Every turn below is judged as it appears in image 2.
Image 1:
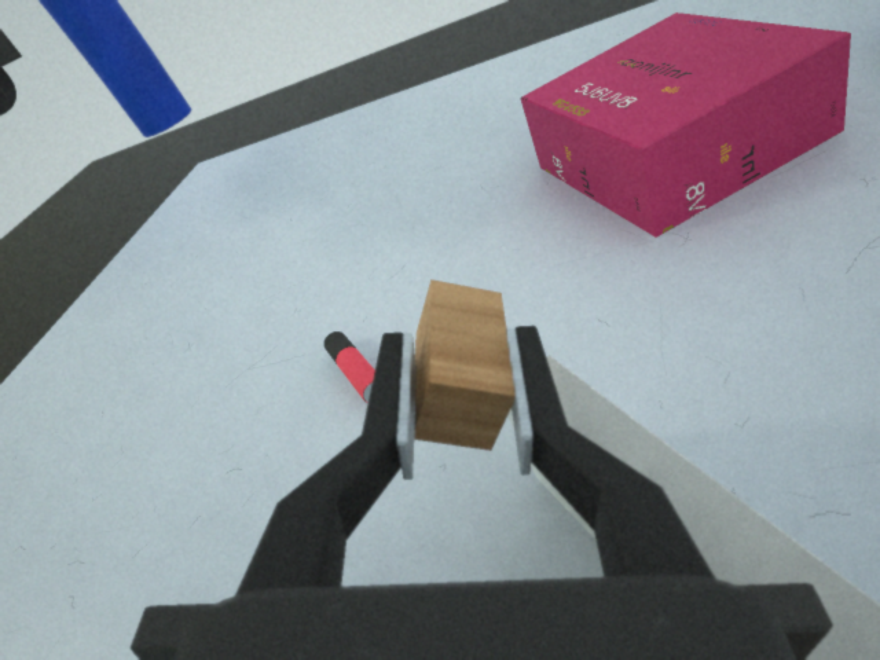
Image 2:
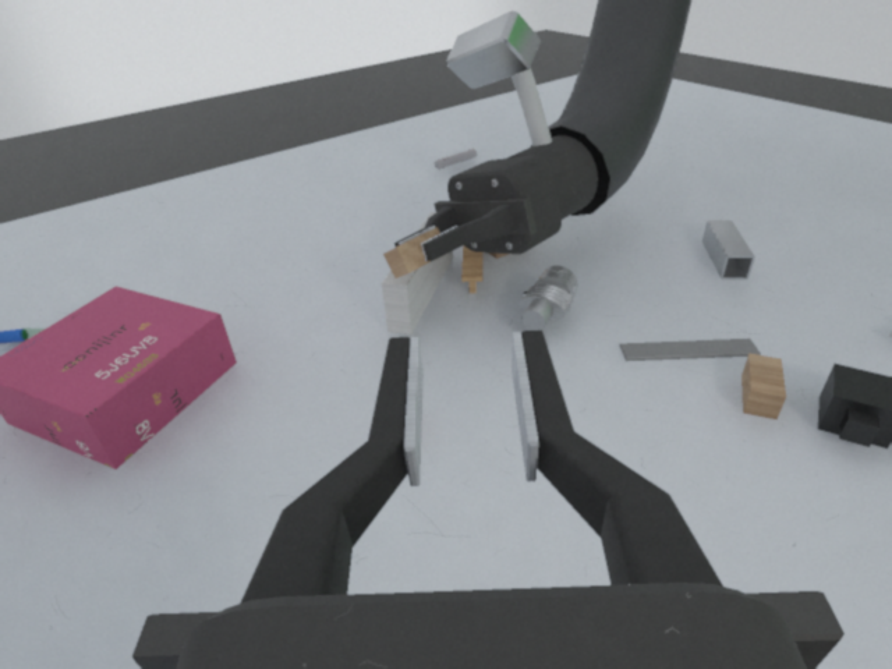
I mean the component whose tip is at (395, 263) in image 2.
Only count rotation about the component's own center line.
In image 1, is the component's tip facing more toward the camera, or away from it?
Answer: away
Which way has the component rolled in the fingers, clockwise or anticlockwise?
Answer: anticlockwise
